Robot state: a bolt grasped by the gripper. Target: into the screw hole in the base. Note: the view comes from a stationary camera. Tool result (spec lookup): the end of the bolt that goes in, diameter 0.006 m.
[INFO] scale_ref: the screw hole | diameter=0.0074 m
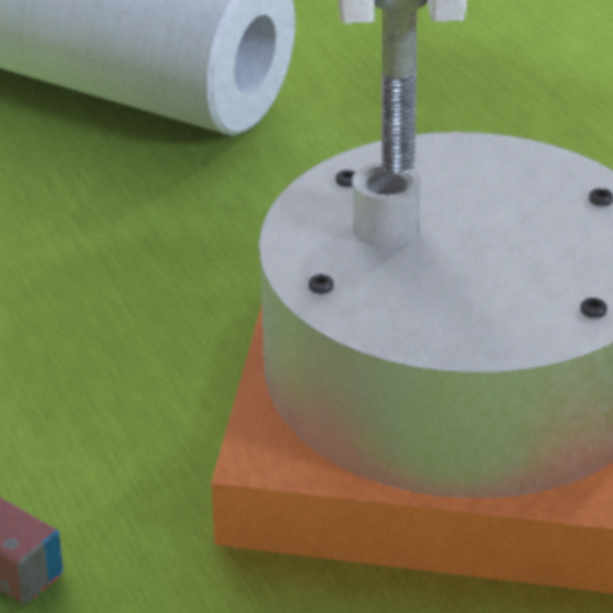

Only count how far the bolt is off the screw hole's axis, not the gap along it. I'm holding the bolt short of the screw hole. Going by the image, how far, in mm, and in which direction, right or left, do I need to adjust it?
2 mm, left

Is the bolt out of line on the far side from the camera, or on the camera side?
On the far side from the camera, 2 mm.

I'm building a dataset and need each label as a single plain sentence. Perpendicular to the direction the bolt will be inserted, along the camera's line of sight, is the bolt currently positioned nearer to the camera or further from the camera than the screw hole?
It is positioned further from the camera.

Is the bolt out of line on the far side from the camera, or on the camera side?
On the far side from the camera, 2 mm.
